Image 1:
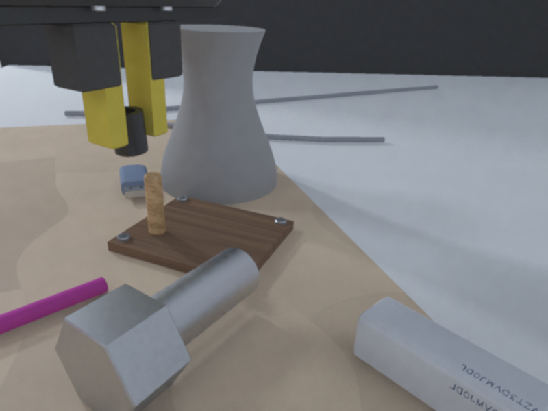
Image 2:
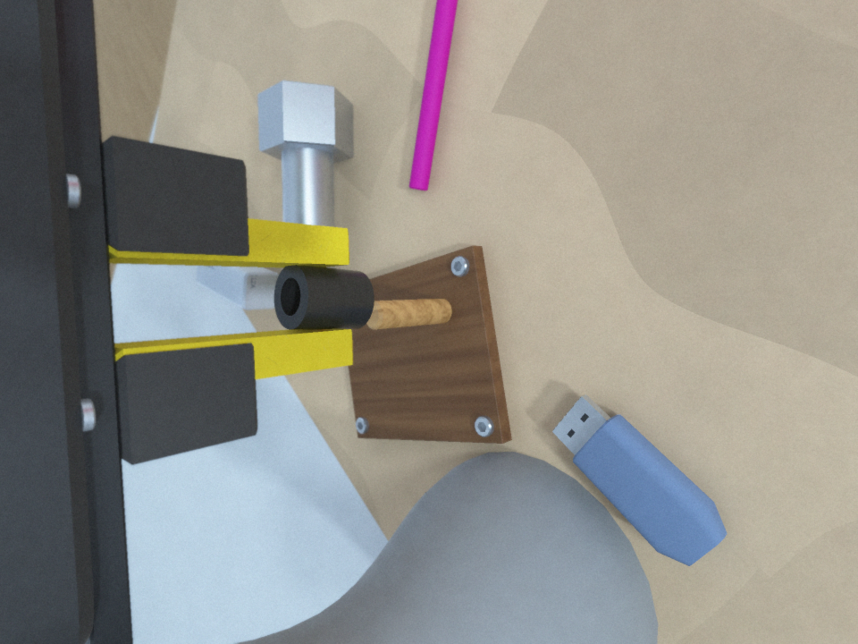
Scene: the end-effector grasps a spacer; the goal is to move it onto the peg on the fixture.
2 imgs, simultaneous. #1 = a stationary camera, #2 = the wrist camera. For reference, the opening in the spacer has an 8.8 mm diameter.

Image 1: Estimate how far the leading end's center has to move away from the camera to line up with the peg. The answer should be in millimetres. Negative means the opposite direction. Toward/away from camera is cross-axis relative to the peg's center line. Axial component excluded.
-3
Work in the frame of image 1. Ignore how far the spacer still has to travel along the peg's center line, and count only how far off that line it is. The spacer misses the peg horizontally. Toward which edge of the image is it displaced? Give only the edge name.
left
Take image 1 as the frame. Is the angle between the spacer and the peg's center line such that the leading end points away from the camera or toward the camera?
away
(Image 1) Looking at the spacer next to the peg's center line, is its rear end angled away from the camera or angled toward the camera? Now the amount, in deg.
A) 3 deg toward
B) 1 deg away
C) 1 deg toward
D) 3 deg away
A
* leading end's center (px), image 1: (131, 151)
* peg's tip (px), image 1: (152, 174)
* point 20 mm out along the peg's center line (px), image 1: (149, 132)
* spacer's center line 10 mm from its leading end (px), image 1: (128, 130)
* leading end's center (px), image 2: (356, 300)
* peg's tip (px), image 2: (371, 315)
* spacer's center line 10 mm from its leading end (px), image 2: (323, 298)
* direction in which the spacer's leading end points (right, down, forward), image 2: [0.69, 0.01, 0.72]
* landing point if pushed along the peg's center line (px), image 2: (388, 299)
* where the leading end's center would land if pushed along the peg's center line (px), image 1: (134, 173)
